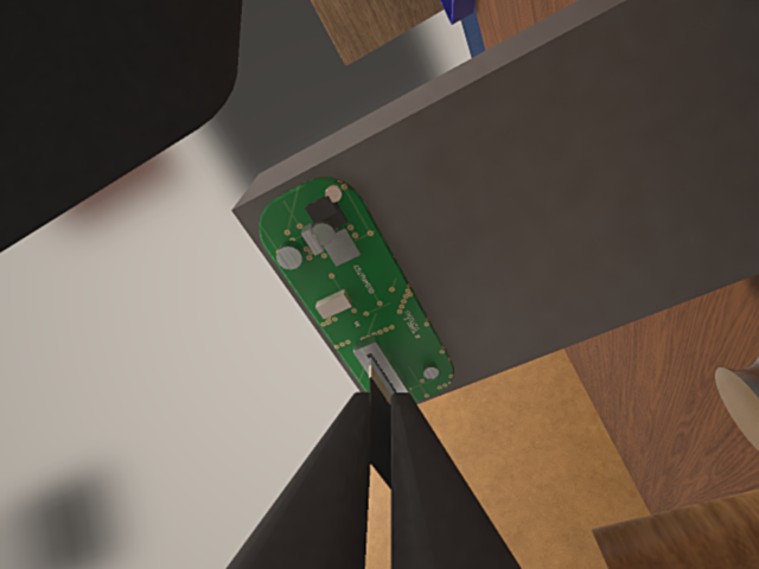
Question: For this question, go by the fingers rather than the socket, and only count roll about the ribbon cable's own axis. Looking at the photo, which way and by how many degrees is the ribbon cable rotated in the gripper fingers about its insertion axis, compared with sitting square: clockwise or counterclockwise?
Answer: counterclockwise, 27°

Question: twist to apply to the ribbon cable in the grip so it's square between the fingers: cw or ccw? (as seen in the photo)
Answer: cw

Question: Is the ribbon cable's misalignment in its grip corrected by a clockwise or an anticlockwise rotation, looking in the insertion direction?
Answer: Clockwise
